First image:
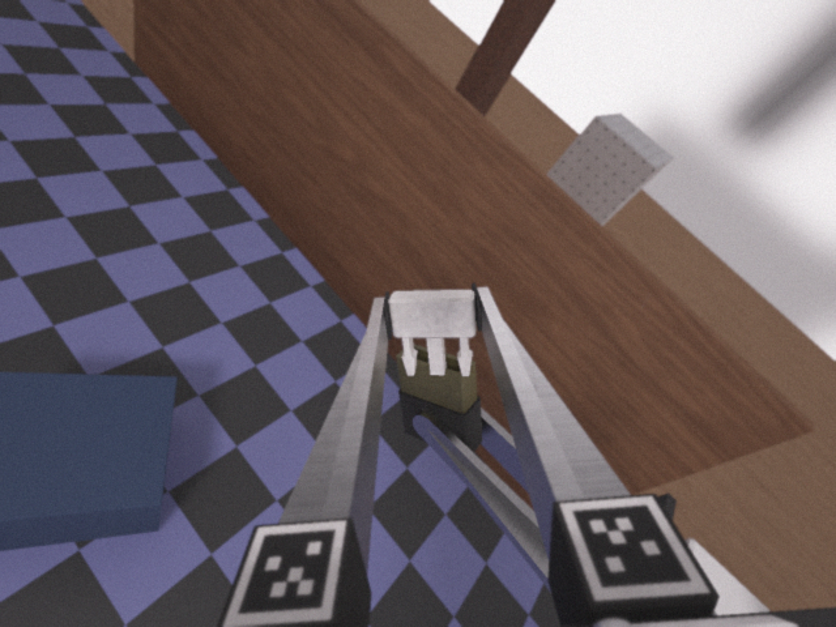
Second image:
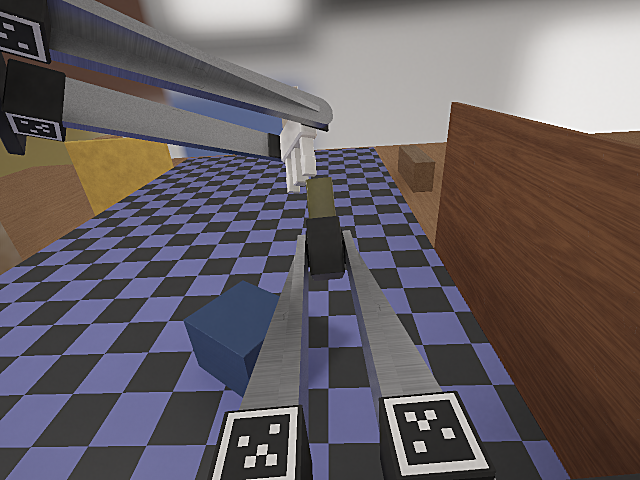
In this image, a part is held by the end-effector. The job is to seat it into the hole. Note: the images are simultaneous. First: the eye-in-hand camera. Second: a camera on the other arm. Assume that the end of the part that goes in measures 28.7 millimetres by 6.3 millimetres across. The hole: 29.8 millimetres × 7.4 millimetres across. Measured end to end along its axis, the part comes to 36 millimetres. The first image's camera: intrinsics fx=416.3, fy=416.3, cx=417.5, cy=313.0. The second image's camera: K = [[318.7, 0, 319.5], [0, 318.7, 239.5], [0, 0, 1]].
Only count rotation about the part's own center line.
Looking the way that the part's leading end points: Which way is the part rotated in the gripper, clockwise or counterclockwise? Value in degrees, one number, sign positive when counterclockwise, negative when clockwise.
-11

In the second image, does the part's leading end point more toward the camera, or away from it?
toward

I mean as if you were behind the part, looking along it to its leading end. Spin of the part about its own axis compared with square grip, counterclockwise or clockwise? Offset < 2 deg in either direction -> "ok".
clockwise

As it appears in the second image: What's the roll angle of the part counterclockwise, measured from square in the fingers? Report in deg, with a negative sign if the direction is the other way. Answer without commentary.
11
